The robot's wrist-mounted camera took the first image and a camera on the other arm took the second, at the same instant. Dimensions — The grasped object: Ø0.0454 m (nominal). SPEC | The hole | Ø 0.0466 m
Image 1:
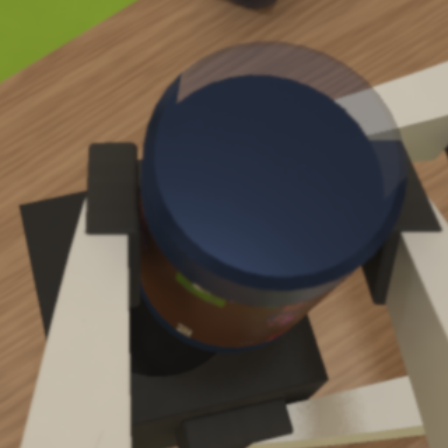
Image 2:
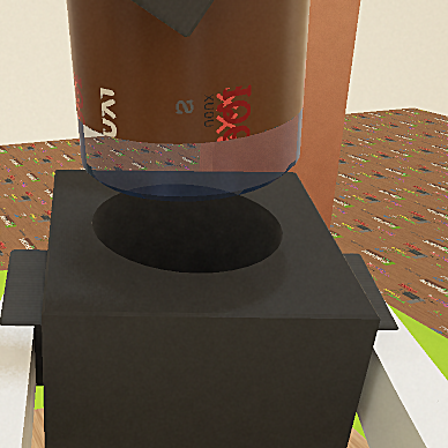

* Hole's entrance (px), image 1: (156, 292)
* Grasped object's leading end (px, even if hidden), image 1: (224, 264)
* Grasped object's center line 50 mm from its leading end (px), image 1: (250, 209)
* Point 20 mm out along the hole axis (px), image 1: (159, 270)
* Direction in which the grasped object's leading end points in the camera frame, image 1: [0.00, 0.32, 0.95]
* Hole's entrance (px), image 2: (186, 223)
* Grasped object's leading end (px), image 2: (188, 159)
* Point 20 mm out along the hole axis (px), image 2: (193, 147)
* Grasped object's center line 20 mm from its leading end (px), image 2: (187, 65)
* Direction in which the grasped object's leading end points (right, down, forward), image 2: [0.08, 0.86, 0.50]
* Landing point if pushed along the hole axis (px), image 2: (180, 256)
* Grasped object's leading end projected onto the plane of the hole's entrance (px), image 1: (215, 291)

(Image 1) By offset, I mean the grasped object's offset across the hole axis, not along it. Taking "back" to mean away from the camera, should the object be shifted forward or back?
forward

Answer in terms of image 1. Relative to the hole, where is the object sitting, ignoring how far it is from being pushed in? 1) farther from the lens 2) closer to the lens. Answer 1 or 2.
1

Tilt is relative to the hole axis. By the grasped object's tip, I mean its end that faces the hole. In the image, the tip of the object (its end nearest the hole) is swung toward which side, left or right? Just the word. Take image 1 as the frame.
left

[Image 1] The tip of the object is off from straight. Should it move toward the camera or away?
toward
